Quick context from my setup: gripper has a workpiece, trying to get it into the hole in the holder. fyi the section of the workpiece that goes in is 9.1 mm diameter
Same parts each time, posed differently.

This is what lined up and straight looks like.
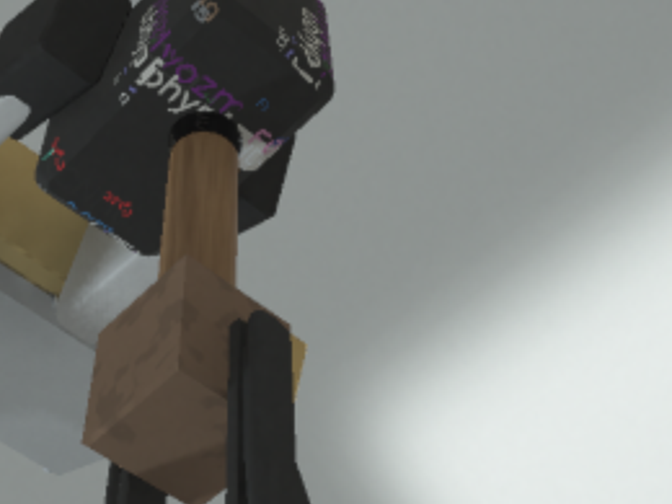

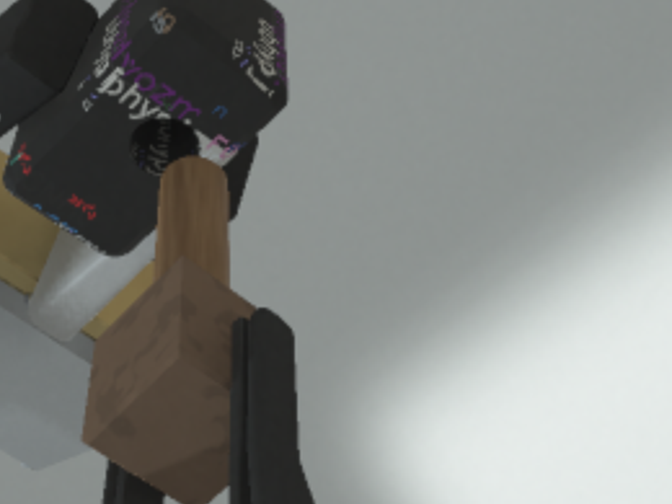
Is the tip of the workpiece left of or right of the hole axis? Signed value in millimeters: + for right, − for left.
+4.4
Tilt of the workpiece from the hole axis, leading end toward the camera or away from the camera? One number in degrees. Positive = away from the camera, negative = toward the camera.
+6
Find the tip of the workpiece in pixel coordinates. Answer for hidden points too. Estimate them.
[194, 181]
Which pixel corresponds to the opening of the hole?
[164, 147]

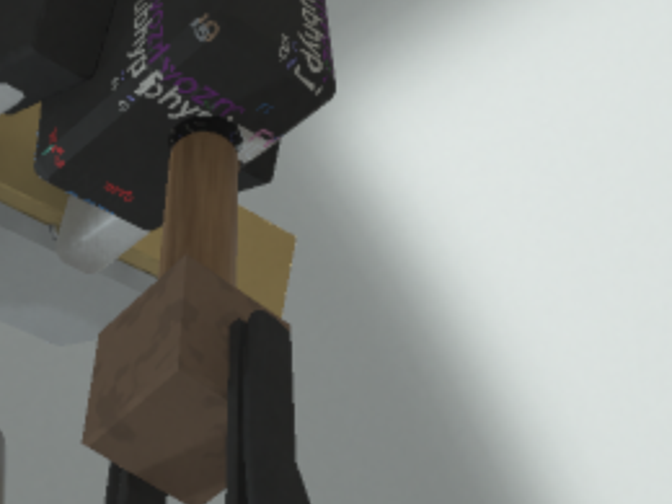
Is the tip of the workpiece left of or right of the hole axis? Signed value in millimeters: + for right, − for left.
-0.2
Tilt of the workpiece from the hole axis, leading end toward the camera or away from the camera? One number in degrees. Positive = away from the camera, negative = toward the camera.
+14
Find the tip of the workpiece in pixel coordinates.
[204, 155]
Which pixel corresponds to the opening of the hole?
[205, 141]

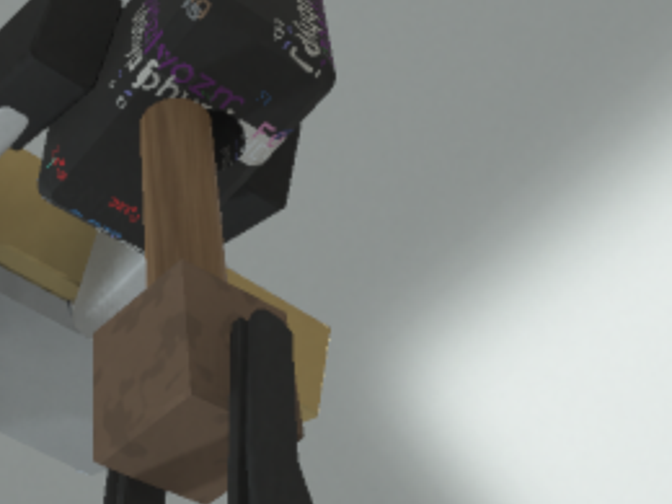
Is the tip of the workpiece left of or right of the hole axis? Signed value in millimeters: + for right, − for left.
-4.3
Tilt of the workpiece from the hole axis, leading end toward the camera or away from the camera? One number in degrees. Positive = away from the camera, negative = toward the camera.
-8
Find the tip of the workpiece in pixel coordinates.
[175, 118]
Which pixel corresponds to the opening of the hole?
[207, 140]

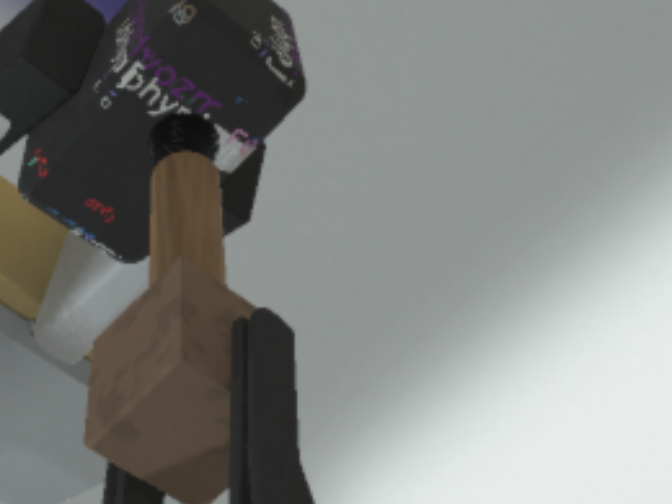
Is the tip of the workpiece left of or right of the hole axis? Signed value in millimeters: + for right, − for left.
+0.1
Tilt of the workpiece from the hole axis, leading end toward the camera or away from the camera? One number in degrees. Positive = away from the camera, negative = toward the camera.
0
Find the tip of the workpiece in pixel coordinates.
[185, 176]
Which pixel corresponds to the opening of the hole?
[184, 144]

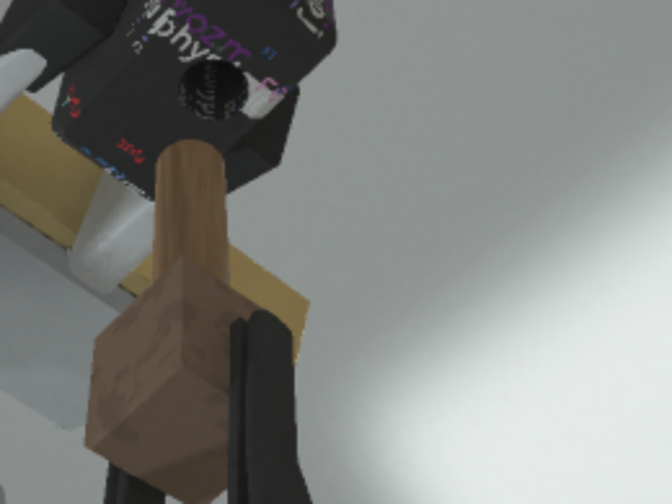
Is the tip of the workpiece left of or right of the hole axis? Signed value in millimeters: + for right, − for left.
-2.6
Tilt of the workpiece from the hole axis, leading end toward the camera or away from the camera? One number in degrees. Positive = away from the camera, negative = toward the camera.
+2
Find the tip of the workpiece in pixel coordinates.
[190, 163]
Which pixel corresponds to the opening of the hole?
[214, 90]

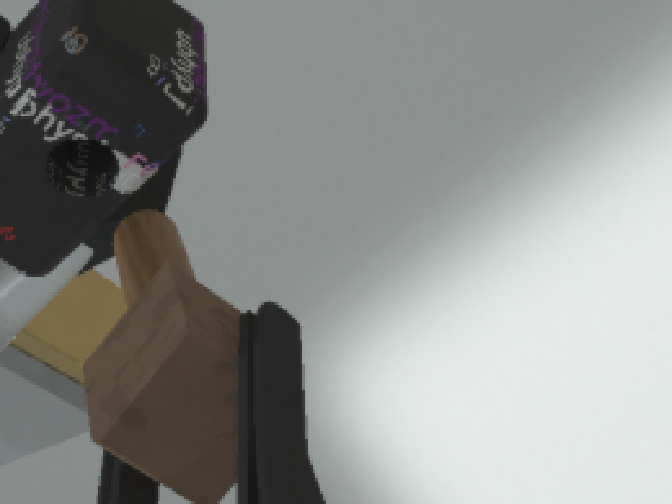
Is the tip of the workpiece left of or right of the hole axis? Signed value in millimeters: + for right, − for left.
+9.2
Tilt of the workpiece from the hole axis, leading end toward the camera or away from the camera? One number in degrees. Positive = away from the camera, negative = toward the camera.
+20
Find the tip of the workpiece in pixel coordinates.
[145, 238]
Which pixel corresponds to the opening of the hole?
[82, 168]

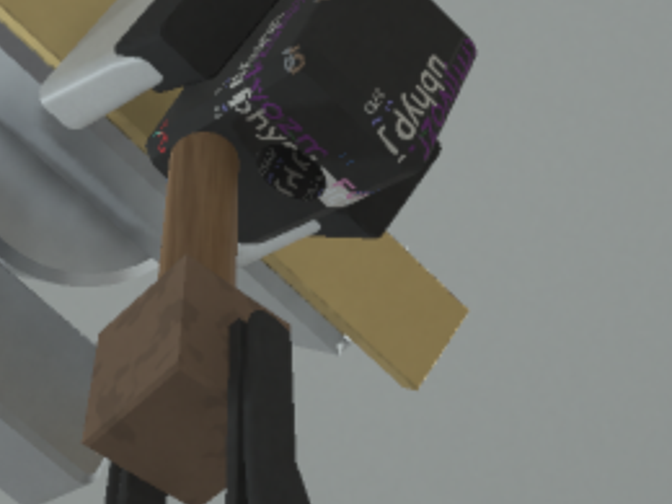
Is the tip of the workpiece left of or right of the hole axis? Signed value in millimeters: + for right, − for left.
-10.9
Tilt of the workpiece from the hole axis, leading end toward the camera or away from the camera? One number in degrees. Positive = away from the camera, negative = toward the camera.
+23
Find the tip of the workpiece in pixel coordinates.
[204, 155]
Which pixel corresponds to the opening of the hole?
[291, 172]
